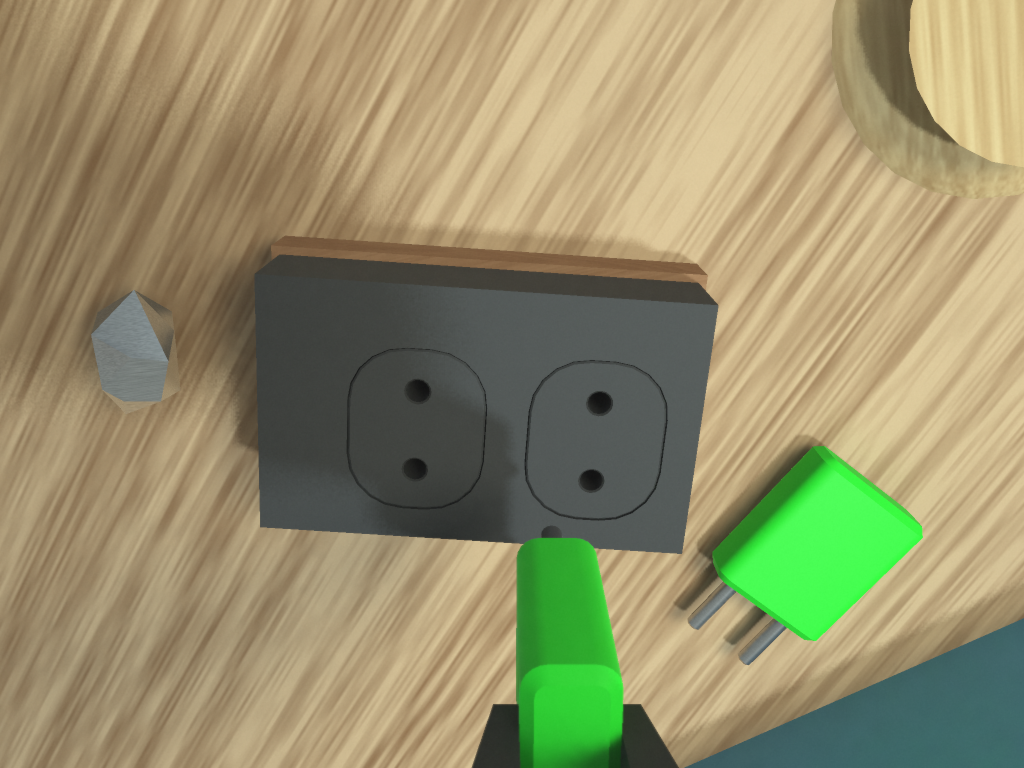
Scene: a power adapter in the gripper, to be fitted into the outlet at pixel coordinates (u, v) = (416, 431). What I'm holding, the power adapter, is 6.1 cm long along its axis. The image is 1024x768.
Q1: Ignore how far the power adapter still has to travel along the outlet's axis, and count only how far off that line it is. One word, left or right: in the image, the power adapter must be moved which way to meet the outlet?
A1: left
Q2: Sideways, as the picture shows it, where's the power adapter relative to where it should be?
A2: Too far right
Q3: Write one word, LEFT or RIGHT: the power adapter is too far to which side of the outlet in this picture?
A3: RIGHT
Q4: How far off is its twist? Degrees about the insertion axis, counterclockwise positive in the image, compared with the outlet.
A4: +3.9
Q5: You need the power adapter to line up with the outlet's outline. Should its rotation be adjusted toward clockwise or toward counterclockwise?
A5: It should be adjusted toward clockwise.
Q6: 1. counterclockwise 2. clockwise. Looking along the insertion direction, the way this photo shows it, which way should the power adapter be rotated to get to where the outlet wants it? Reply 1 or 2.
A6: 2
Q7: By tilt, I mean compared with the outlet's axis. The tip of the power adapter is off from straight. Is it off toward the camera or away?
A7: away
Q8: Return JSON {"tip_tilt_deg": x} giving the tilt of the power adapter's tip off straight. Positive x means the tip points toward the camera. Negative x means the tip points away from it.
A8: {"tip_tilt_deg": -2.1}
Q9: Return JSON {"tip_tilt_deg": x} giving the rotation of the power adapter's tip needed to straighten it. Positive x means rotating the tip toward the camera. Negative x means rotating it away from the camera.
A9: {"tip_tilt_deg": 2.1}
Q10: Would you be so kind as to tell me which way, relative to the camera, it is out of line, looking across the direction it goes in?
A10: Away from the camera
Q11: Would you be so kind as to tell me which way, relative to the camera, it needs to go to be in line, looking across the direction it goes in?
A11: Toward the camera
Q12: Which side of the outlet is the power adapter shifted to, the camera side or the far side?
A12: The far side, 20.9 mm.
